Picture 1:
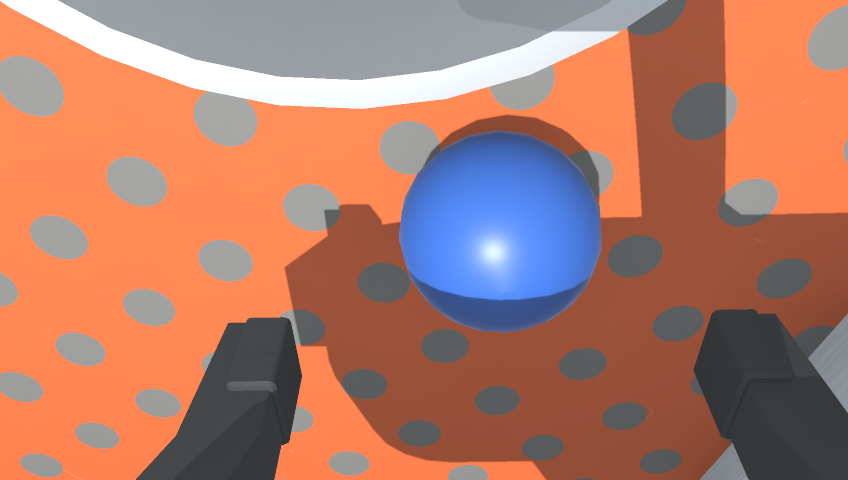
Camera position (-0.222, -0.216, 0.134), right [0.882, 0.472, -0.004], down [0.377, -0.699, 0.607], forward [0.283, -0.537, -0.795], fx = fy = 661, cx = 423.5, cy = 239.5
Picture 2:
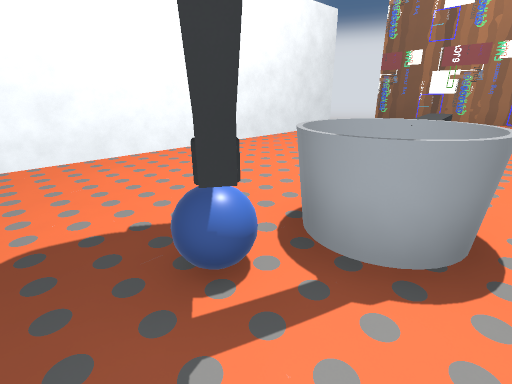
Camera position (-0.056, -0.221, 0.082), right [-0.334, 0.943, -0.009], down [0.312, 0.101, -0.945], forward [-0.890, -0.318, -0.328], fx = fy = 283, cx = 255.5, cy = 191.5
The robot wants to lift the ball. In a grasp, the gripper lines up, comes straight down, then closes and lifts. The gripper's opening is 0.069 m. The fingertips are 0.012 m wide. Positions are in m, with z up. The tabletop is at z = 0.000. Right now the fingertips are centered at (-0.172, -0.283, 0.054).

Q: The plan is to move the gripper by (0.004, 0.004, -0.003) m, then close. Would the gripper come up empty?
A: Yes

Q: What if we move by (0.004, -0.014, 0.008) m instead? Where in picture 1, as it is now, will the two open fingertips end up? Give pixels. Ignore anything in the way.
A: (280, 436) and (674, 431)
